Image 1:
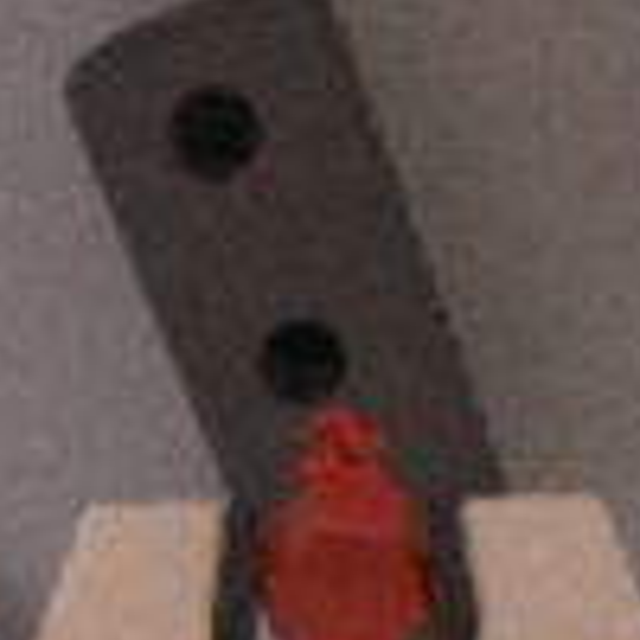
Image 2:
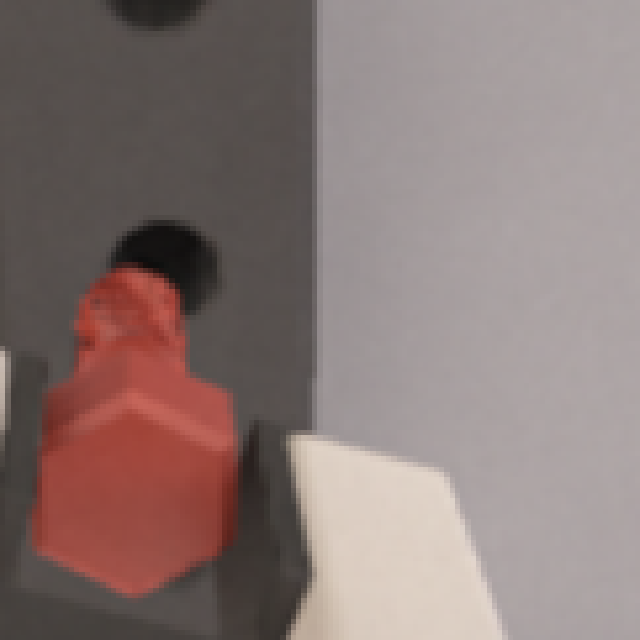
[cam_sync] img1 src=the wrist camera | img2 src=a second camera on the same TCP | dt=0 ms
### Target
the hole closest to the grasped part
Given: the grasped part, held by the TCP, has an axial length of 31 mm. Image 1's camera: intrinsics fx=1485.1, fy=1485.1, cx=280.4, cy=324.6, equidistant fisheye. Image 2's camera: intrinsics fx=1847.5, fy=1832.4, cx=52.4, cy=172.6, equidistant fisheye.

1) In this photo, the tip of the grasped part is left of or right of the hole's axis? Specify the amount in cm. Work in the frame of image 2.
left, 0.28 cm

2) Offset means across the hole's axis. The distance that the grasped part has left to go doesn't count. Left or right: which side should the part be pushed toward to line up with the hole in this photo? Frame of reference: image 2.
right

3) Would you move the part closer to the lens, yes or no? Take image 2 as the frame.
No

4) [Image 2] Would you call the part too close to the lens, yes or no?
Yes

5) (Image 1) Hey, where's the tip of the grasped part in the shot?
(341, 446)

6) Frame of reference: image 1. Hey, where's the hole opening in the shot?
(303, 364)

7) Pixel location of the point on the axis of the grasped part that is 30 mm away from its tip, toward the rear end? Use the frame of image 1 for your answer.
(344, 592)

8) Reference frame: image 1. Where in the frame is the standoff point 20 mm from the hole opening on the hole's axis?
(300, 433)

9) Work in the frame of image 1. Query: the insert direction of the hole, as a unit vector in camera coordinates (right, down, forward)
[0.03, -0.29, 0.96]

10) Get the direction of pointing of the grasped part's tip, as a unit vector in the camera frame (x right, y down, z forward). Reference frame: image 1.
[0.03, -0.29, 0.96]

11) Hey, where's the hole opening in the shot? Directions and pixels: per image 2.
(162, 275)

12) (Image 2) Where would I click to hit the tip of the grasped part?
(129, 315)

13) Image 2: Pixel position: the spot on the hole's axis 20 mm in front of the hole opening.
(169, 365)

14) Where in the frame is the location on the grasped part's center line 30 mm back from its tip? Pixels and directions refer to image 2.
(132, 494)

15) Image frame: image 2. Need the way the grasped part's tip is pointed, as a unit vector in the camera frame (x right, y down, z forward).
[0.03, -0.29, 0.96]

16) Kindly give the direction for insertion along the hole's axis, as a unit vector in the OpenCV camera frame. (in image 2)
[0.03, -0.29, 0.96]

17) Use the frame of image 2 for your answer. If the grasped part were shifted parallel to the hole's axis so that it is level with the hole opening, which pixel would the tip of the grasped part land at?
(127, 239)

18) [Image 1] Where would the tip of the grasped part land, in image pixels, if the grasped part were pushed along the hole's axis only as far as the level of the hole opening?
(340, 384)
